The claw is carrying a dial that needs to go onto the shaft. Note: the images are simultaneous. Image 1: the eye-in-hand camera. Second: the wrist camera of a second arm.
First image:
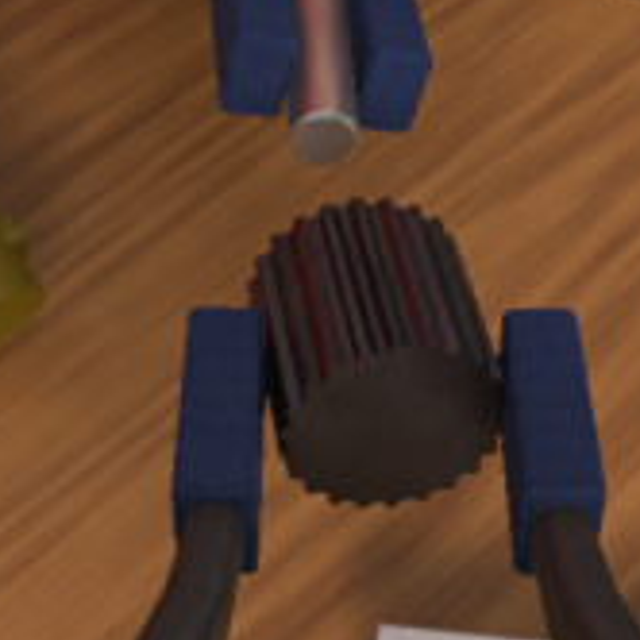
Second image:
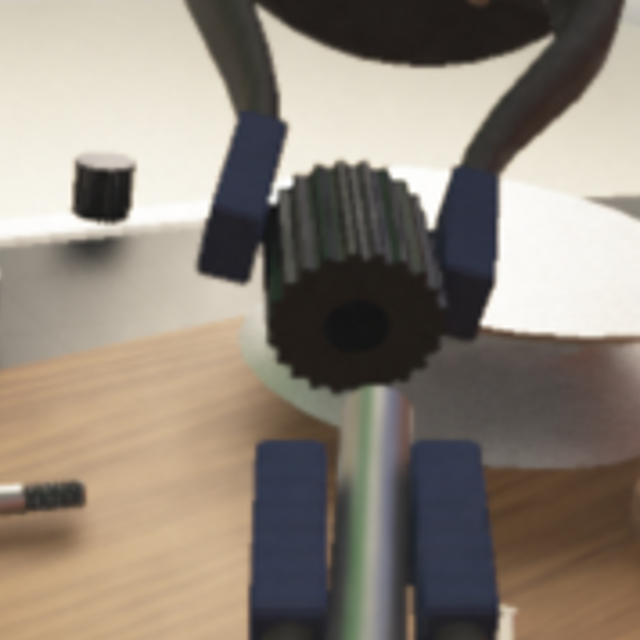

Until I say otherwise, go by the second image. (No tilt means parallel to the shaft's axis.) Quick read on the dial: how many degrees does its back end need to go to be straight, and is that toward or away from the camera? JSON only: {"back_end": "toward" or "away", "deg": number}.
{"back_end": "away", "deg": 2}
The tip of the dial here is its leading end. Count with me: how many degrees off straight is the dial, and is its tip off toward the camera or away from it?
2 degrees, away from the camera.
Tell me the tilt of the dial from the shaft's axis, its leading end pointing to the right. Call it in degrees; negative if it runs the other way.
7
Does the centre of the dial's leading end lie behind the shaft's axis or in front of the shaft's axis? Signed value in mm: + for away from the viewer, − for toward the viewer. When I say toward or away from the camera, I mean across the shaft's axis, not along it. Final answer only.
2
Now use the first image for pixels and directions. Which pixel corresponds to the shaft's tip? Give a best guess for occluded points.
(324, 141)
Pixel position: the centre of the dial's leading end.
(355, 281)
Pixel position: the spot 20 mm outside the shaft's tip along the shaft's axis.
(334, 286)
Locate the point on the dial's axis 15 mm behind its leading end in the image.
(388, 403)
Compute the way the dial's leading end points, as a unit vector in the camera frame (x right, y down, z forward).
[-0.17, -0.69, 0.71]
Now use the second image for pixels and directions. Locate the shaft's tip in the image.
(377, 410)
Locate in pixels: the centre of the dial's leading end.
(357, 327)
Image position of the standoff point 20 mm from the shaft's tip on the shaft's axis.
(383, 291)
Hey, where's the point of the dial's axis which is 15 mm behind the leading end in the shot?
(346, 244)
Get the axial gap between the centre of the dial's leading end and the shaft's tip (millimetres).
16 mm
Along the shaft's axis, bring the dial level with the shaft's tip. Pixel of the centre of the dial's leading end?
(350, 427)
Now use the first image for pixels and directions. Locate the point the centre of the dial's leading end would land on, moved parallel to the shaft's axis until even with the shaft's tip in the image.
(345, 164)
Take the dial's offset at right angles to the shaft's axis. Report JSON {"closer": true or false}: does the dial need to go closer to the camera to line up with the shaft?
{"closer": true}
